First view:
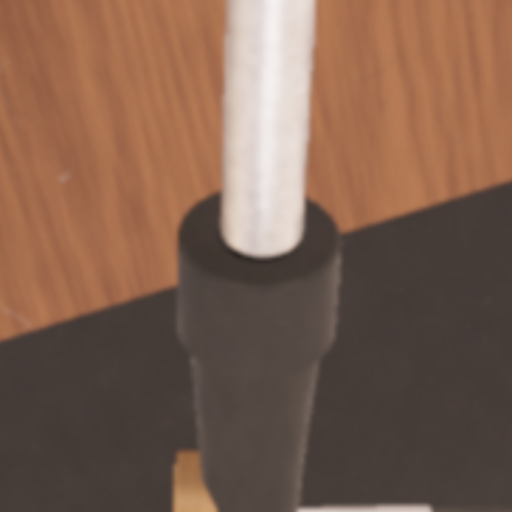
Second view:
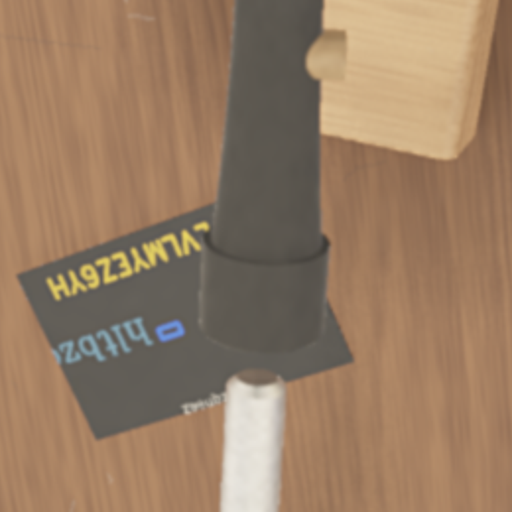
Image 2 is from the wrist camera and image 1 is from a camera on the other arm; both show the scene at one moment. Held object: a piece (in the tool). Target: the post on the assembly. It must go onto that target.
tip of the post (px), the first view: (261, 237)
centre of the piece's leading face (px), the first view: (259, 233)
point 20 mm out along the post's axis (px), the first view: (252, 445)
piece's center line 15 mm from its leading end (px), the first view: (253, 392)
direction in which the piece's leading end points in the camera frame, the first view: [0.06, -0.67, -0.74]
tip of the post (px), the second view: (257, 377)
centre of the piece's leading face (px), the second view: (261, 327)
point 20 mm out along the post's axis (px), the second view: (270, 159)
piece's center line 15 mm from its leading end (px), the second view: (270, 168)
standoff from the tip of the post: 3.1 mm
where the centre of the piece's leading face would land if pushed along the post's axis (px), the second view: (260, 359)
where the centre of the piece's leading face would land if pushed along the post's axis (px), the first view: (260, 199)
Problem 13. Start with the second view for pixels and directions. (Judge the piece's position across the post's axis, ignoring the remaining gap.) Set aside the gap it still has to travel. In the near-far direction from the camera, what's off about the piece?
It's too far from the camera.
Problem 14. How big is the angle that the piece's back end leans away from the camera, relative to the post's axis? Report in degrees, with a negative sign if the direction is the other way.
-1
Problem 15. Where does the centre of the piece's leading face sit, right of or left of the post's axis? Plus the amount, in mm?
0.1 mm right
